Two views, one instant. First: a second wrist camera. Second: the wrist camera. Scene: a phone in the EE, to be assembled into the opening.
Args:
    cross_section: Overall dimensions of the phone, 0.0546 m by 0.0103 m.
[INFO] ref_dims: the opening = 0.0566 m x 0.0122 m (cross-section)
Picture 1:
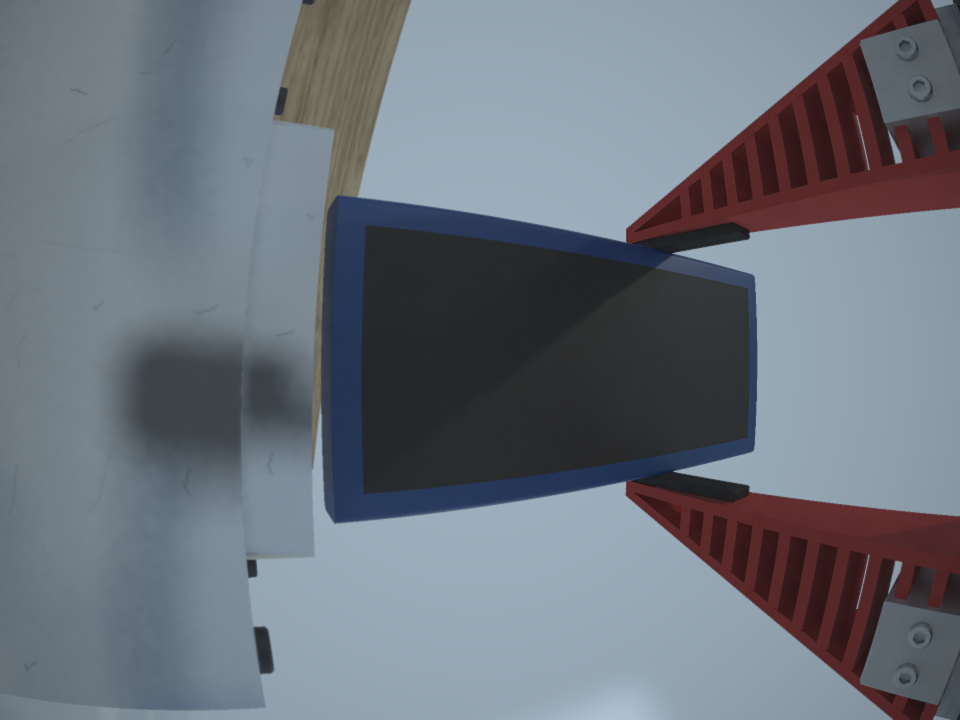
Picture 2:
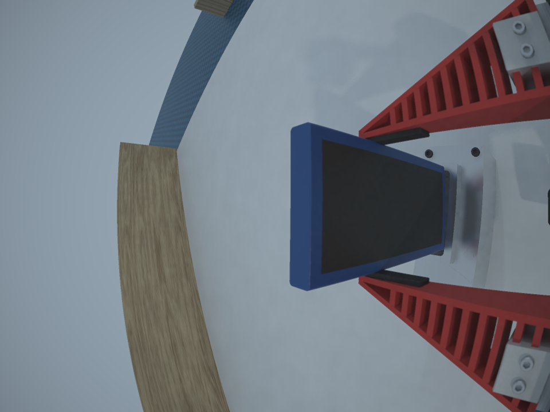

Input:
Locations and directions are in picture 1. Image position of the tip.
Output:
[325, 359]
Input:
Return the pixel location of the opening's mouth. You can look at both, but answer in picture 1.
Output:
[304, 339]
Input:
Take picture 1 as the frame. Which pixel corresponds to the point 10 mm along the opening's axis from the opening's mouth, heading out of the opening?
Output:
[361, 342]
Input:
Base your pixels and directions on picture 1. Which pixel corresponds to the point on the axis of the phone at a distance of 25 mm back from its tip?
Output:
[460, 360]
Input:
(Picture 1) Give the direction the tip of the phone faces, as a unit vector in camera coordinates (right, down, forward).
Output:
[-0.88, -0.01, -0.47]
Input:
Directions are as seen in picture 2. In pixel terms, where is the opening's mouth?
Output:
[439, 213]
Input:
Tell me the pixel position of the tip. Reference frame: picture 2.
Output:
[438, 208]
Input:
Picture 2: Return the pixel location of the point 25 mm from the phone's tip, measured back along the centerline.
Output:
[423, 207]
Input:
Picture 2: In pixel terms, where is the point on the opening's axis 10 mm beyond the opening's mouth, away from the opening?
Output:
[434, 212]
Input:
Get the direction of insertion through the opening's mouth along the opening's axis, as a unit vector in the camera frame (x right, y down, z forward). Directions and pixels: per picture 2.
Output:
[0.81, 0.05, 0.59]
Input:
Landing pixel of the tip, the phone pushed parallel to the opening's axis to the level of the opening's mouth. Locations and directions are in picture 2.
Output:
[440, 208]
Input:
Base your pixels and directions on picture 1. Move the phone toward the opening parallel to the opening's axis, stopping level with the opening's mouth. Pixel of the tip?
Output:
[304, 358]
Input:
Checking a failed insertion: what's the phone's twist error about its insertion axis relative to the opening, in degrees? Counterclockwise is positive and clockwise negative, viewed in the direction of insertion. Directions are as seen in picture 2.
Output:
3.4°
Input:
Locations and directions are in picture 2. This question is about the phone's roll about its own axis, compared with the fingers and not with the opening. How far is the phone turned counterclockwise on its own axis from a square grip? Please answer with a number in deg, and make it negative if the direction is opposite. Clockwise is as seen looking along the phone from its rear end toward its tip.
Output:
-0.1
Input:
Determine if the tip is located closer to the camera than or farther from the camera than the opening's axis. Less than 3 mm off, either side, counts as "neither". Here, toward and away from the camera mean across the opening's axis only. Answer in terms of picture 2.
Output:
neither
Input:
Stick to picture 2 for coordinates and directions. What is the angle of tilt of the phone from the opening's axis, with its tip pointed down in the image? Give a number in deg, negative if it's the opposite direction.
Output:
-2.2
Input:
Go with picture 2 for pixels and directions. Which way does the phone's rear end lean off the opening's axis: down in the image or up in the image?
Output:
Down
